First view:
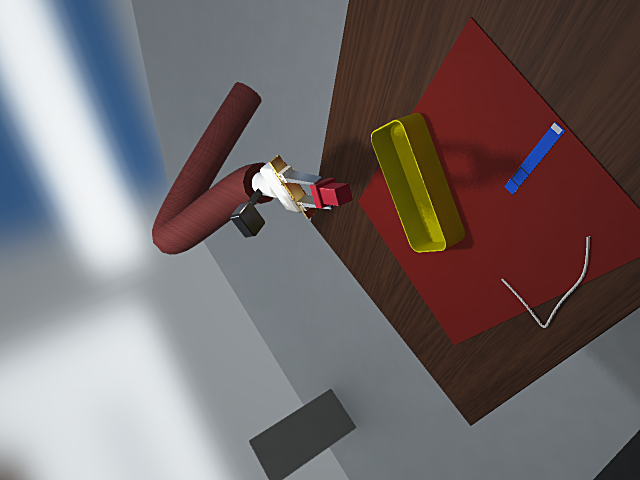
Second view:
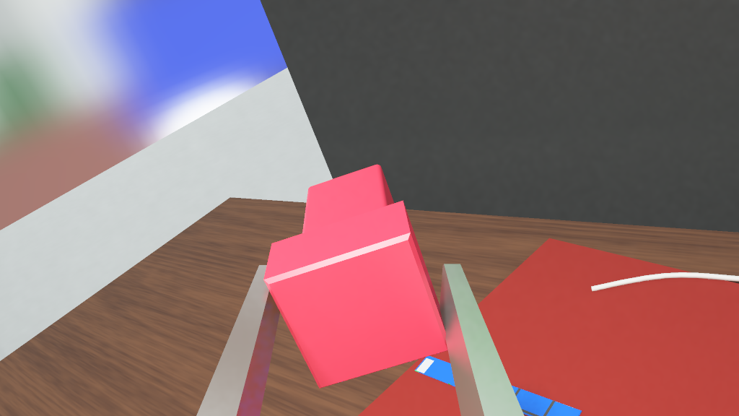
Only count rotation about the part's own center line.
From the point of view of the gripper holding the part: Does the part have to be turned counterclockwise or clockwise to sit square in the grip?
clockwise
